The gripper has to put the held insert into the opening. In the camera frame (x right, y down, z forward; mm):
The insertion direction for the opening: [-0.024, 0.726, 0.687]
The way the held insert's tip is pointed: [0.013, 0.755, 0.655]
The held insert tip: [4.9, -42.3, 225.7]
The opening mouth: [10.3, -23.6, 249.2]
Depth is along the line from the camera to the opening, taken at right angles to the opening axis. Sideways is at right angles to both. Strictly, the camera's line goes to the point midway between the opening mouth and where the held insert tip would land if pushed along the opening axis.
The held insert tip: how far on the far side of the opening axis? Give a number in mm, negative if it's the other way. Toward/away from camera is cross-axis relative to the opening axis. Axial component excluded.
-4.5
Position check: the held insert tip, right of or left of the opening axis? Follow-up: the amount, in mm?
5.8 mm left
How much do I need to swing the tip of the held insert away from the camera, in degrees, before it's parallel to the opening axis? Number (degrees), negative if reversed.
2
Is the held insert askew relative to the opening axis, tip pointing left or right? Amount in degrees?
2° right
